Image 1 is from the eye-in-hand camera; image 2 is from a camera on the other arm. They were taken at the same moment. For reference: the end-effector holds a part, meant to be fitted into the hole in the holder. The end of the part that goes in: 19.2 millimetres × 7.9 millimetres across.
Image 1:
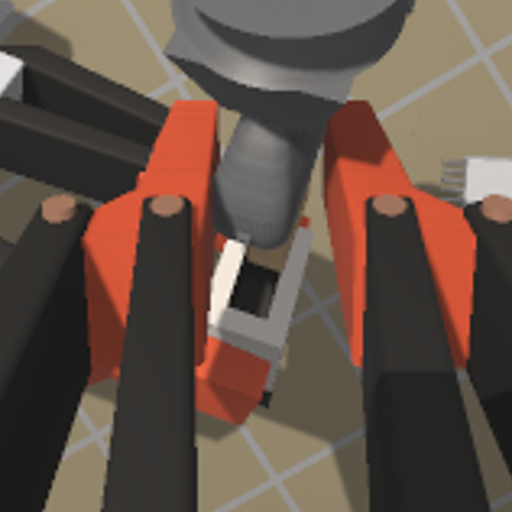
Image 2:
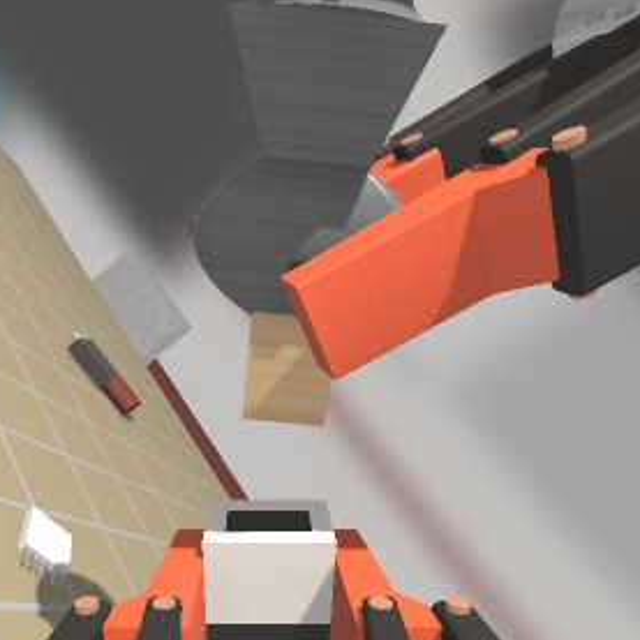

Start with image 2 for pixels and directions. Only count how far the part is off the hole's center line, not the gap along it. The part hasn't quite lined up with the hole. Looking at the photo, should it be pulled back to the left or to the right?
It should be pulled back to the left.
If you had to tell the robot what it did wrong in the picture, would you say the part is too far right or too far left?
I'd say it's too far right.
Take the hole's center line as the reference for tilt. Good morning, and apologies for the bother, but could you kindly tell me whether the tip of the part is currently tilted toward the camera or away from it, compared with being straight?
Away
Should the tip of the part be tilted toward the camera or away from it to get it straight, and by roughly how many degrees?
Toward the camera, 3°
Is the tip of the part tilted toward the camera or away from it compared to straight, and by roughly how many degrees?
Away from the camera, 3°
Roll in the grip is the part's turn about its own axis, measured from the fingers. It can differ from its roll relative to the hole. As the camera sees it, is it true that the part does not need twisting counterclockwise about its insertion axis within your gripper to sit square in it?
No
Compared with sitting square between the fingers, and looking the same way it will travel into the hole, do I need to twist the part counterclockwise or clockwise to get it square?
counterclockwise
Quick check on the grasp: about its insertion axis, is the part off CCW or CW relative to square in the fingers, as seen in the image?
CW
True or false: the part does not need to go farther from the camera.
True
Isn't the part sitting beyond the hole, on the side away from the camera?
Yes
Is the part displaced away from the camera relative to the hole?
Yes
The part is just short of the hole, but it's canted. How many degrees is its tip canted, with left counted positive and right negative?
+5°
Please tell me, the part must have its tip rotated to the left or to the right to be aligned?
To the right.
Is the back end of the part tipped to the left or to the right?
right
